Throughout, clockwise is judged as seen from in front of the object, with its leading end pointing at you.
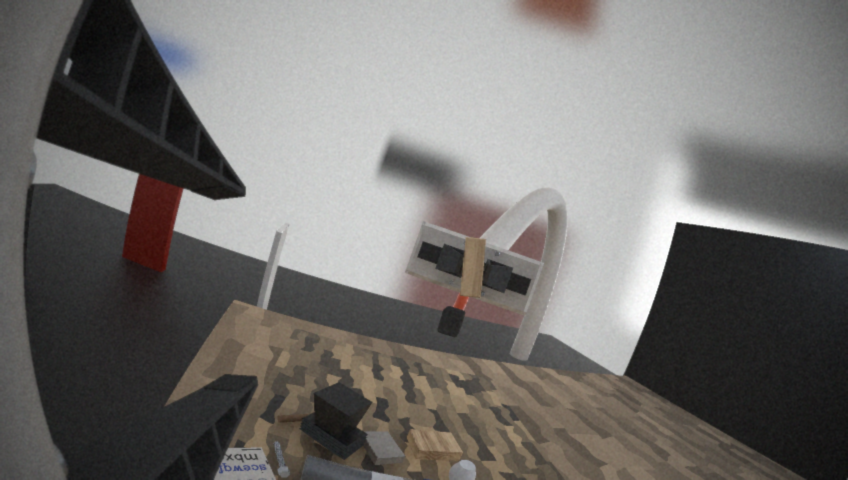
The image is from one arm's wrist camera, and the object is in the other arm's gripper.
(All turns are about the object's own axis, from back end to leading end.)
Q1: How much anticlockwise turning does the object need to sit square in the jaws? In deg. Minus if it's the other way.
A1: -14
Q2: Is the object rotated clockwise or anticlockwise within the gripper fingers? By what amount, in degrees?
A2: Anticlockwise, 14°
